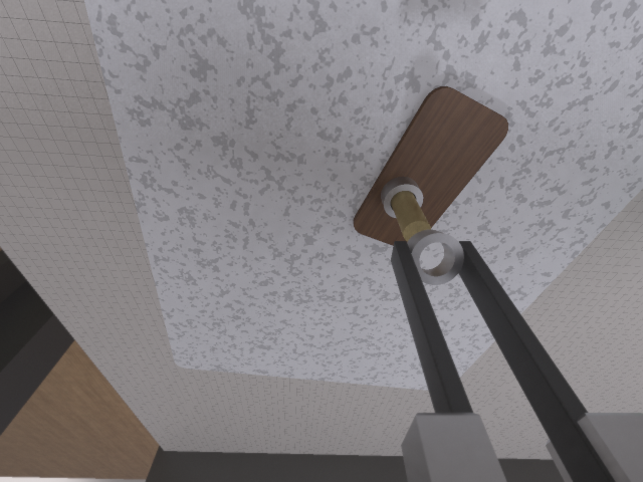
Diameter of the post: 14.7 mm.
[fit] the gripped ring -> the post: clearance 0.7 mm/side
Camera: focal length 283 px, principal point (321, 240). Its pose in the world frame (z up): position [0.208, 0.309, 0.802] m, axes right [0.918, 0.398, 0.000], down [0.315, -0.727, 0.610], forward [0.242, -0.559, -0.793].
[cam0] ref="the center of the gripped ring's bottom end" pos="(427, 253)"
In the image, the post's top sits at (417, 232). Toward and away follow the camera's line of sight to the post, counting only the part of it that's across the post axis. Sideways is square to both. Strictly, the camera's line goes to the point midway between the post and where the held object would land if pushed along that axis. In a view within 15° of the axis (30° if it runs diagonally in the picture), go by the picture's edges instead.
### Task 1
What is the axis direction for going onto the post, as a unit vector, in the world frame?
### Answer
[0.00, 0.00, -1.00]

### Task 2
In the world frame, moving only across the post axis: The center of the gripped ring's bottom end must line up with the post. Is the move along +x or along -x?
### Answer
-x

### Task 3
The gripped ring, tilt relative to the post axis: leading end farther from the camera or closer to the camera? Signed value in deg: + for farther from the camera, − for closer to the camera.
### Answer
+23.5

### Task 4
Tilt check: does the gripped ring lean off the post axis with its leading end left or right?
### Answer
Left

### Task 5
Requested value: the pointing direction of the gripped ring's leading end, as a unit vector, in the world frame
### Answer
[0.18, -0.41, -0.89]
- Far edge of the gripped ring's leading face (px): (439, 273)
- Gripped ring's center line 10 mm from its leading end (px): (436, 258)
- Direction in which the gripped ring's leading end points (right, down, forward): [0.00, -0.19, 0.98]
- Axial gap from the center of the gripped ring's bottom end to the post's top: 15.8 mm
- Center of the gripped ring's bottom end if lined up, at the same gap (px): (425, 251)
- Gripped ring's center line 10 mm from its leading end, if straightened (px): (434, 267)
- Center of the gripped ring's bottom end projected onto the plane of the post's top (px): (419, 234)
